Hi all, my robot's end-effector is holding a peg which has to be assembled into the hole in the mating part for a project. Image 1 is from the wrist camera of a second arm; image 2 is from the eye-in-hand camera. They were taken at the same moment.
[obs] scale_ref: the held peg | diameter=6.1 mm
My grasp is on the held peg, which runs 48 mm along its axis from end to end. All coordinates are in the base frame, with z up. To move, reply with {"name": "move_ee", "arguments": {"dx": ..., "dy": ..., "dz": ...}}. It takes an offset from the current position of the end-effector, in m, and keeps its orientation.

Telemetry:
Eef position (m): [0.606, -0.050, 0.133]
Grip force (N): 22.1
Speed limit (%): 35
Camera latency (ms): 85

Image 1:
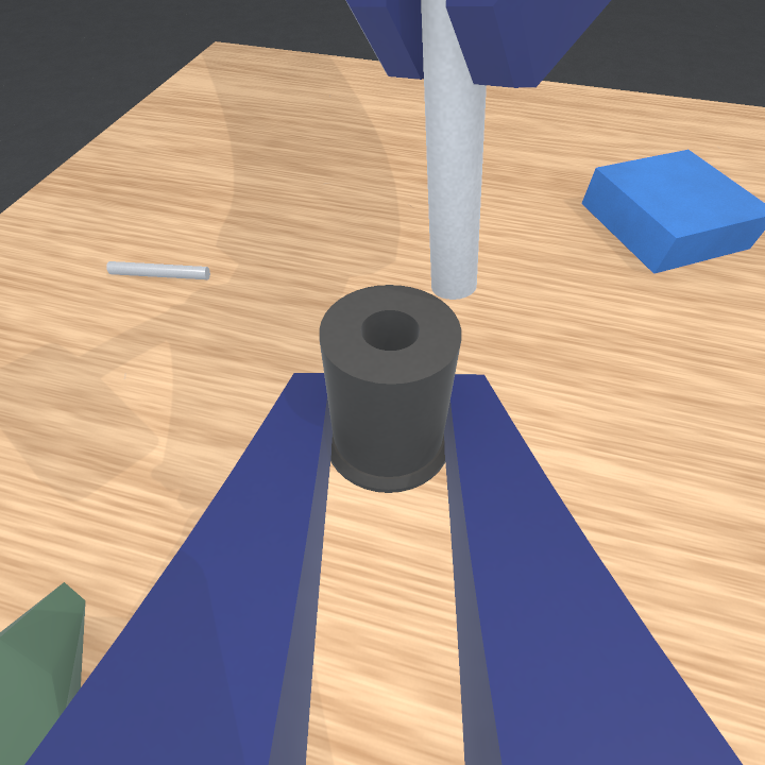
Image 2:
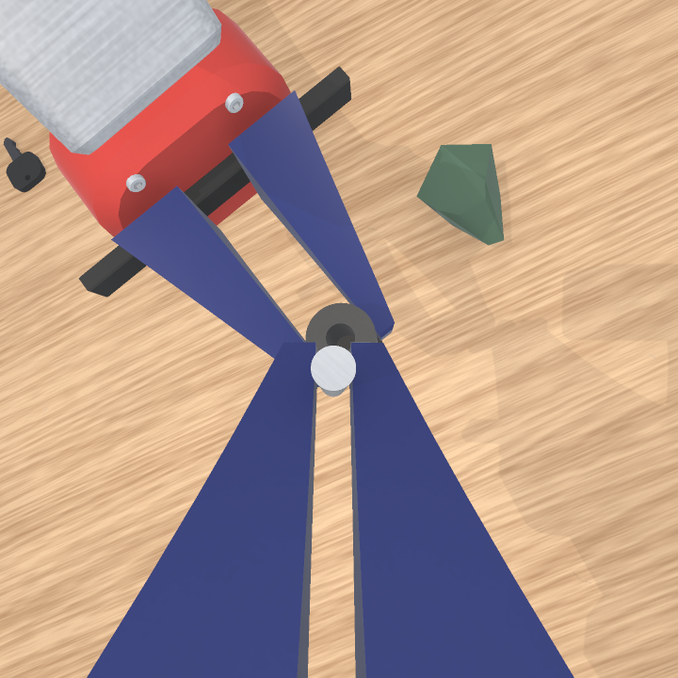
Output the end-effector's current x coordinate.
0.606 m
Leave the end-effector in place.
{"name": "move_ee", "arguments": {"dx": 0.000, "dy": 0.000, "dz": 0.000}}
